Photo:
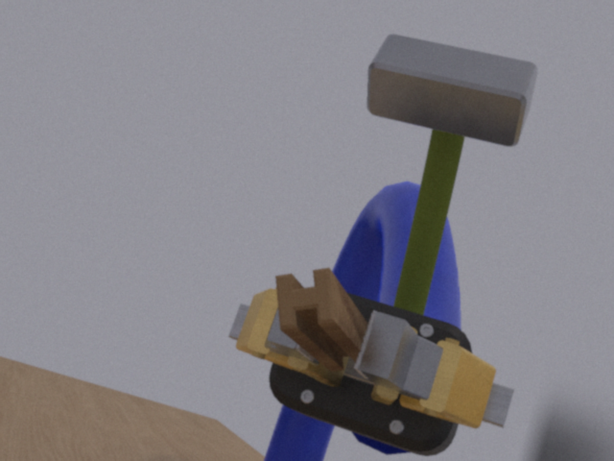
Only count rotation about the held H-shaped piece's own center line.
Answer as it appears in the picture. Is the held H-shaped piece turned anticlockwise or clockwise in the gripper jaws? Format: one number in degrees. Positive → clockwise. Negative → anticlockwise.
-25.3
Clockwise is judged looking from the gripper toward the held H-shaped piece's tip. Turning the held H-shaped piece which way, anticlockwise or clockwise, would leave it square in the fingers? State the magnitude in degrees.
anticlockwise, 25.3°
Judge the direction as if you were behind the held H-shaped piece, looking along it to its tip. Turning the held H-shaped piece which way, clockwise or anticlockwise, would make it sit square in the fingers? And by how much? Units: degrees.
anticlockwise, 25.3°
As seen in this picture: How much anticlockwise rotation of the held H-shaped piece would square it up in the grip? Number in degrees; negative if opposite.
-25.3
